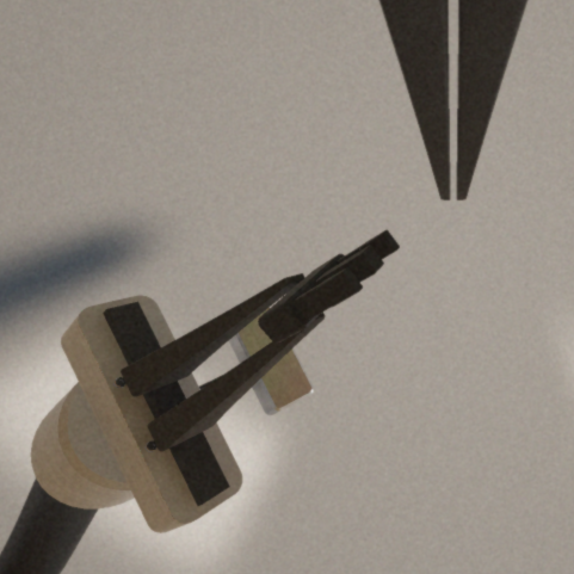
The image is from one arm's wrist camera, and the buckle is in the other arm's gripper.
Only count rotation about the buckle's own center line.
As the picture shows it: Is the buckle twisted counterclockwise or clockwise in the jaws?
Counterclockwise
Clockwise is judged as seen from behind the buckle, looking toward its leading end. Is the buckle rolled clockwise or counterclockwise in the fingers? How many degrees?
19.6 degrees clockwise
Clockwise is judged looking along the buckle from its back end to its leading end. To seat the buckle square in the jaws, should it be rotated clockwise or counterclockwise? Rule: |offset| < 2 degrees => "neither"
Counterclockwise
